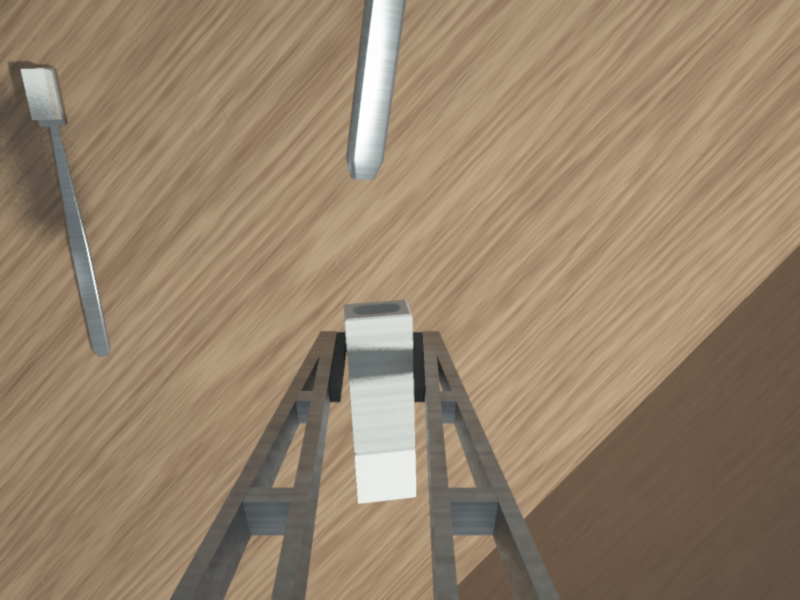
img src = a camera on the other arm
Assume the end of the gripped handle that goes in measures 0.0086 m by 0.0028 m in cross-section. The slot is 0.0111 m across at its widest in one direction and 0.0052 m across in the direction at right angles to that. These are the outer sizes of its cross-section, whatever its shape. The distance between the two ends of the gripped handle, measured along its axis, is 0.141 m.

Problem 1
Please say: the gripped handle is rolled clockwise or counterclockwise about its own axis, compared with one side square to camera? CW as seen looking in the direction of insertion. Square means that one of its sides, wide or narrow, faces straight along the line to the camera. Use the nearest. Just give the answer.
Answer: Counterclockwise
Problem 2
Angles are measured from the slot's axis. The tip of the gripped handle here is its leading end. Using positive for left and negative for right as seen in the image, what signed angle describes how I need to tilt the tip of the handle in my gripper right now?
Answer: -11°
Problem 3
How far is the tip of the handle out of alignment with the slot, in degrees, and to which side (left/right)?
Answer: 11 degrees, left
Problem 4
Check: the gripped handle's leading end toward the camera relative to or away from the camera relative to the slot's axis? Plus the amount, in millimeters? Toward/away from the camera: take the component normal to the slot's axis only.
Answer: 1.1 mm away
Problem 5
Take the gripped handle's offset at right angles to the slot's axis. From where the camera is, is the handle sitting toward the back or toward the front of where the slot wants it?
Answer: back
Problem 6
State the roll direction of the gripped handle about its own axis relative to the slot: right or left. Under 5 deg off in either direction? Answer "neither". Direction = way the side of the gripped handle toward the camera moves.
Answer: Right
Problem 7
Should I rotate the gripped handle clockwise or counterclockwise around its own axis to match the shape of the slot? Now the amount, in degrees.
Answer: 24 deg clockwise
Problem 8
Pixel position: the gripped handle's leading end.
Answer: [362, 178]
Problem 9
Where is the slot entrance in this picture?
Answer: [376, 308]
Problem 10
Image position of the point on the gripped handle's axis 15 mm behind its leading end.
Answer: [372, 104]
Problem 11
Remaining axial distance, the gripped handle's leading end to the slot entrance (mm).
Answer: 29.7 mm
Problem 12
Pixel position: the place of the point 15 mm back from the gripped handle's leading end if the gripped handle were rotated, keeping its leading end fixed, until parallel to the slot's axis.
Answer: [358, 104]
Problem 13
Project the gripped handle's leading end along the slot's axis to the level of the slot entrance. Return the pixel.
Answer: [369, 307]
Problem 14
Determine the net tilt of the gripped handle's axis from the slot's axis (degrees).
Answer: 11
